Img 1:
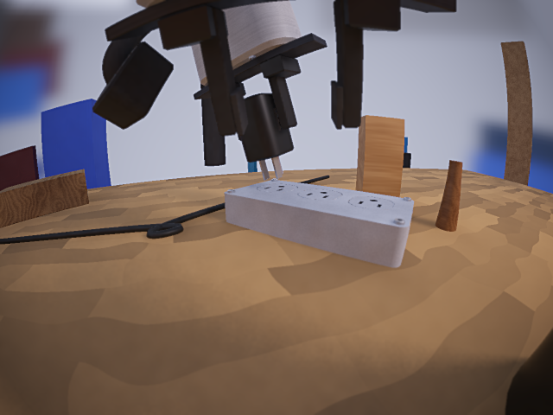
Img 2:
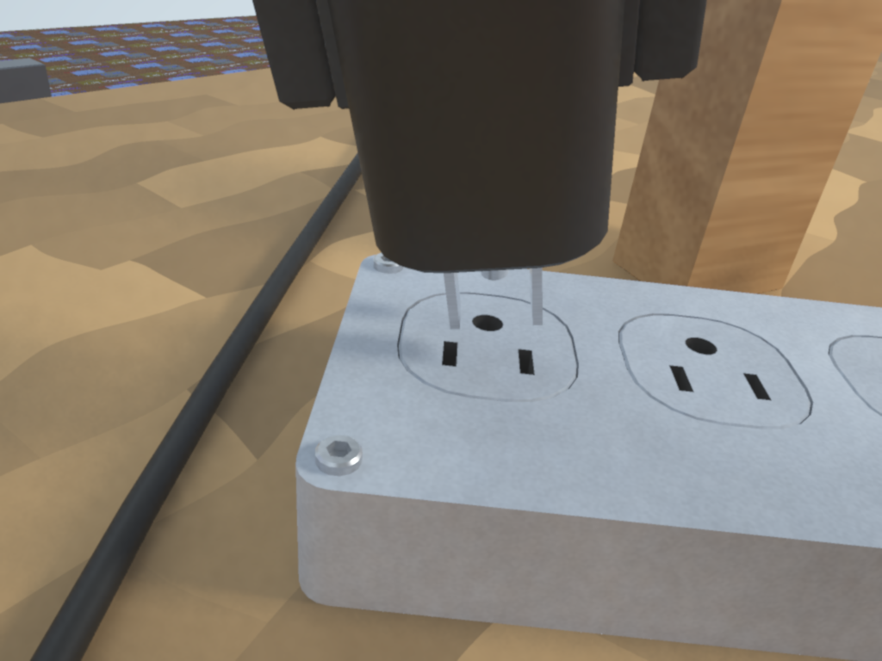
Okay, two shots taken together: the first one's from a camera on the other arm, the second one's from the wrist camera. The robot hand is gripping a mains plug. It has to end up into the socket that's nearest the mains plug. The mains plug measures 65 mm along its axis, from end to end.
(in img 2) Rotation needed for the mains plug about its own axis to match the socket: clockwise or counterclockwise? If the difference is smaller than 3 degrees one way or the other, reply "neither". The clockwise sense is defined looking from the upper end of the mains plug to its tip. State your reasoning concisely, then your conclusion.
Across its tip, its midline runs from (452, 297) to (539, 293)
Matched to the socket, that would run from (452, 297) to (539, 293)
So it's rolled about 0°
=> neither

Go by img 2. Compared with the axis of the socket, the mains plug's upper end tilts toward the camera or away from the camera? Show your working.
If it were straight, the mains plug would be seen about 61° from end-on
It's seen about 51° from end-on
Its upper end leans 61 - 51 = 10° toward the camera, so its tip points away from the camera
=> toward

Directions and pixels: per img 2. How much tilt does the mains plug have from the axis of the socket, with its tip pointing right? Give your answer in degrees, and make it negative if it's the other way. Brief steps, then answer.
Tip at (495, 295)
30 mm back along its center line: (484, 122)
If it were straight, that would be at (524, 110)
The difference has a component of 36.9 px left
At about 7.29 px/mm, that's 36.9 / 7.29 = 5.1 mm
Its upper end leans asin(5.1 / 30) = 10° that way, so its tip points right
=> +10

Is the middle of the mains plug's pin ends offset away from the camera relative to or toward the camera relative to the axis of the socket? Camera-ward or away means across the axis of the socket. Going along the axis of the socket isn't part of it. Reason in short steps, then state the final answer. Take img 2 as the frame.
Img 2: tip at (495, 295), socket at (487, 340)
Img 1: tip at (276, 176), socket at (277, 187)
Let g be the gap along the axis, d the offset away from img 2's camera, and s the offset to the right in img 2
s ≈ 0.0 mm
In img 2 it looks 7.5 mm out along the axis: 0.84 g + 0.54 d = 7.5
In img 1 it looks -0.5 mm across the axis (right is positive): 0.65 d + 0.76 s = -0.5
Solving: g = 9.4 mm, d = -0.8 mm
=> toward
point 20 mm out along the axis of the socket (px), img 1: (277, 163)
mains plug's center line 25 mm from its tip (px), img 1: (268, 146)
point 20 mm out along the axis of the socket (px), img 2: (504, 234)
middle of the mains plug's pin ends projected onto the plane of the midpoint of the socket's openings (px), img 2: (487, 343)
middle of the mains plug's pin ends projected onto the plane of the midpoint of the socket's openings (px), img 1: (276, 187)
